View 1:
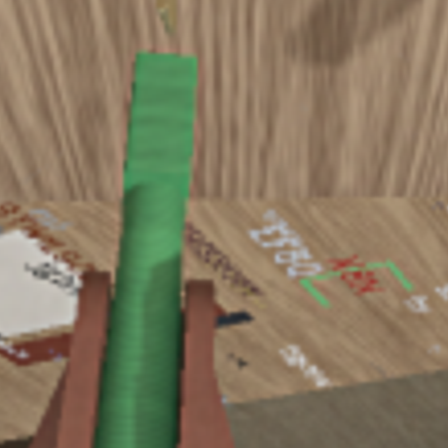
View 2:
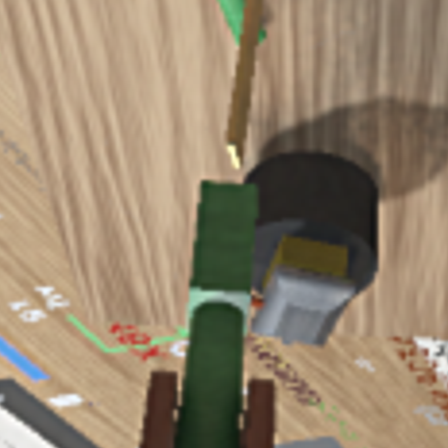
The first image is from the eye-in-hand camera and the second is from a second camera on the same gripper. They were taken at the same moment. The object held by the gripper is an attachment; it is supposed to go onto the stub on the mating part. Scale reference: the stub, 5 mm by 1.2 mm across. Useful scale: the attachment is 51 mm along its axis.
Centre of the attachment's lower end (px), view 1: (164, 81)
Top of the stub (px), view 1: (166, 22)
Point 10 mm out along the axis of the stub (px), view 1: (164, 91)
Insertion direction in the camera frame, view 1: [0.04, -0.81, 0.58]
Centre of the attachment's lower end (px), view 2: (226, 207)
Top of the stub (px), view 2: (233, 156)
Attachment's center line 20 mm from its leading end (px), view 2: (215, 348)
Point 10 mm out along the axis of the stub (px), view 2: (225, 216)
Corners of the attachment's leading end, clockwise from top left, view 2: (200, 178), (258, 182), (251, 235), (197, 230)
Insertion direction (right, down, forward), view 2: [0.12, -0.77, 0.62]
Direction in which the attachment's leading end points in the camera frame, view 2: [0.08, -0.79, 0.61]
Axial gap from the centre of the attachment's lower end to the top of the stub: 9 mm
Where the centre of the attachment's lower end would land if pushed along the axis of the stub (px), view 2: (233, 156)
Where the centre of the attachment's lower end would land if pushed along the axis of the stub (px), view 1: (166, 23)
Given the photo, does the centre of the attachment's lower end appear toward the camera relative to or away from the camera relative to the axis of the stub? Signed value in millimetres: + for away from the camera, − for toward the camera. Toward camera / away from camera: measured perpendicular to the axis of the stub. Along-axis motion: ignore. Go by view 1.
0
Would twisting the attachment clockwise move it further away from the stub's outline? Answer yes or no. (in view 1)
Yes
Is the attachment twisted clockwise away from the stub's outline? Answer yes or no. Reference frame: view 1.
Yes
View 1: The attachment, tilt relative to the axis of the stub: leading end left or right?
Right
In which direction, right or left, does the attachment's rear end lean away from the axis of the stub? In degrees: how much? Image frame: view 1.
2° left
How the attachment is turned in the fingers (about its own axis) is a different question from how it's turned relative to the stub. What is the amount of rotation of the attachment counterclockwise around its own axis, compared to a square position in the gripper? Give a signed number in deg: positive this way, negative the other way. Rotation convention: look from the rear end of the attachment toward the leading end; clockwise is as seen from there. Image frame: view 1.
0
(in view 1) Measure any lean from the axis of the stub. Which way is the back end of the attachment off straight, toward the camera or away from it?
Toward the camera, by 2°.
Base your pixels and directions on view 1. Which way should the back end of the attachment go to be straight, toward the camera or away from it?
Away from the camera, by 2°.
